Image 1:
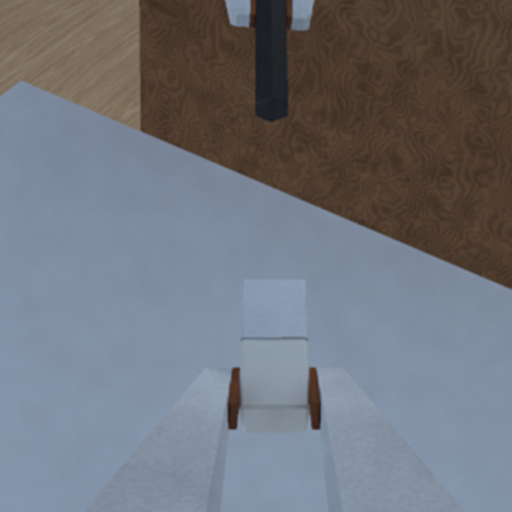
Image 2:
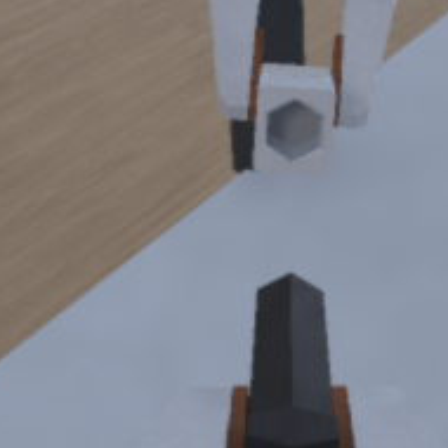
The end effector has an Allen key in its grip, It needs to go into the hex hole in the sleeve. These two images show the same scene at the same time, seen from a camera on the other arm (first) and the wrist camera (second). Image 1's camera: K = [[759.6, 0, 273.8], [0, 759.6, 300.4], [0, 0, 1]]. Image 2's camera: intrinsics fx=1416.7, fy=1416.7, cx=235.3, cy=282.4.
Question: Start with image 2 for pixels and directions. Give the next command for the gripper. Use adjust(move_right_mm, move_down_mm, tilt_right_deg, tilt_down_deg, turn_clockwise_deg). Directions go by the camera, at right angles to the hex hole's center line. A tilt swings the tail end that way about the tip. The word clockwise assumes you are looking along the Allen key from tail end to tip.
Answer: adjust(0.8, -11.2, 0, 0, 2)
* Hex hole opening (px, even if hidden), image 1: (273, 297)
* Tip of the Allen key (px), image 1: (271, 111)
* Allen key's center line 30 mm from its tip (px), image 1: (270, 28)
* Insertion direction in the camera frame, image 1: [0.01, 0.88, -0.48]
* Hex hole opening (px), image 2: (294, 131)
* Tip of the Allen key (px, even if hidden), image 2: (289, 307)
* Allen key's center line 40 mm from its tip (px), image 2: (290, 429)
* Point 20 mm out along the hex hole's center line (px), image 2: (294, 155)
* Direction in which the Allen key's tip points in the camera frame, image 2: [0.03, -0.29, 0.96]
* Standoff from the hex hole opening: 60.5 mm
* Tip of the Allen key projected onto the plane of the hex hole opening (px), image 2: (288, 197)
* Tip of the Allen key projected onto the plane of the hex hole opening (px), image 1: (273, 322)
